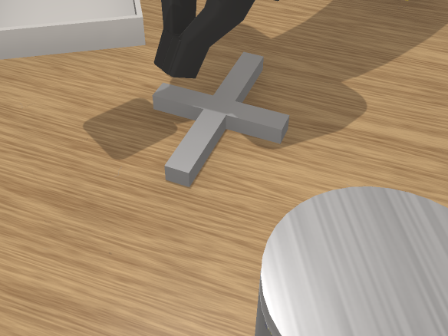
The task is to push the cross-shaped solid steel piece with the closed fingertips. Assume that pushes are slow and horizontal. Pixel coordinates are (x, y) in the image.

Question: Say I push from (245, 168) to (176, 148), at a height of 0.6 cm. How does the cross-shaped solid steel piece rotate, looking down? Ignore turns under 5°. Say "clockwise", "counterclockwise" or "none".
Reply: clockwise
